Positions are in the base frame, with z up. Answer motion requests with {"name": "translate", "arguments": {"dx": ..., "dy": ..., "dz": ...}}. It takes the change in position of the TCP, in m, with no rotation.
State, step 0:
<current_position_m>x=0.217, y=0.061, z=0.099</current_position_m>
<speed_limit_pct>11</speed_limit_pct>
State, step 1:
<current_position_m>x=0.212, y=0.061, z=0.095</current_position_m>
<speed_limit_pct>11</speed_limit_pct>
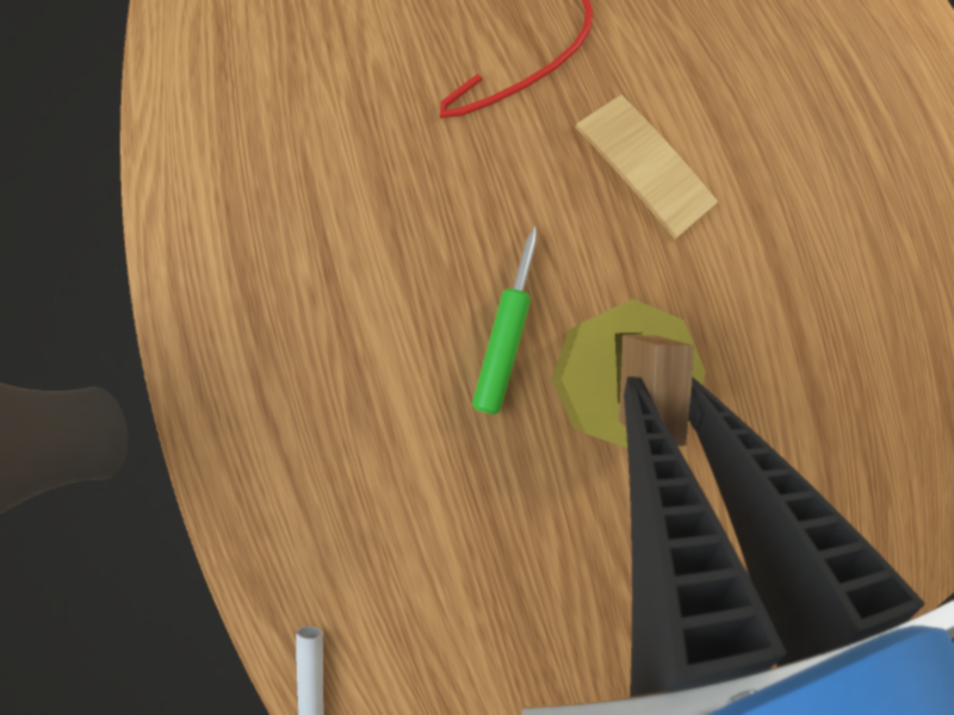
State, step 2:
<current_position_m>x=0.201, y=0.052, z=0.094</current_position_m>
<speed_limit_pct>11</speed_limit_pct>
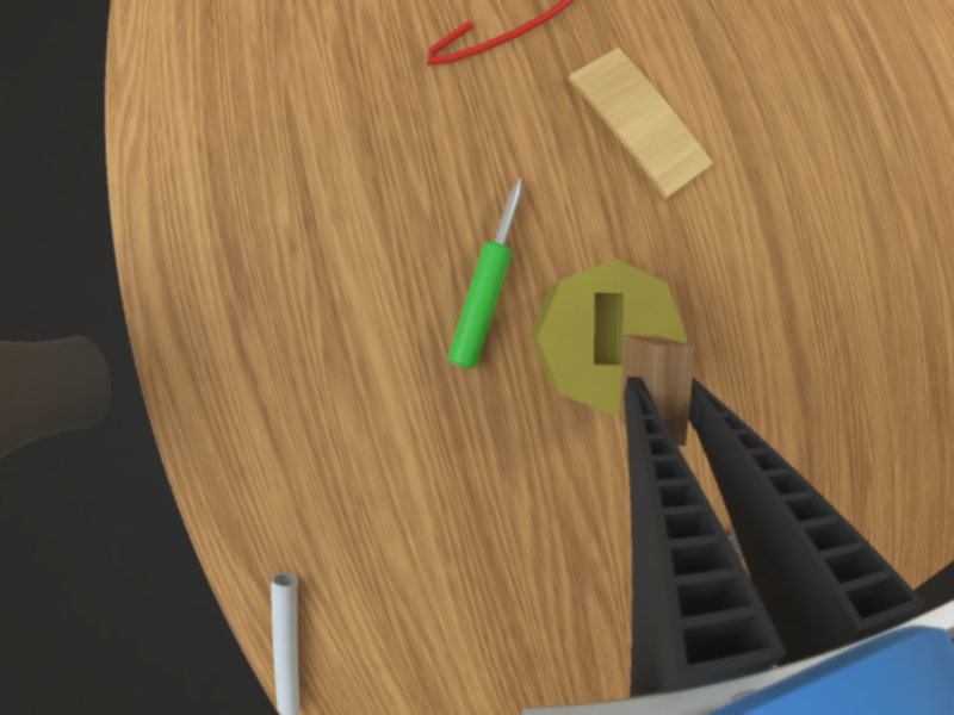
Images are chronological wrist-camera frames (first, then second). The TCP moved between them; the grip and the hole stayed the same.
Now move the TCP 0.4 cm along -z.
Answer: {"name": "translate", "arguments": {"dx": 0.000, "dy": 0.000, "dz": -0.004}}
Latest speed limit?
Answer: 11%
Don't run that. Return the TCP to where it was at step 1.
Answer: {"name": "translate", "arguments": {"dx": 0.011, "dy": 0.009, "dz": 0.001}}
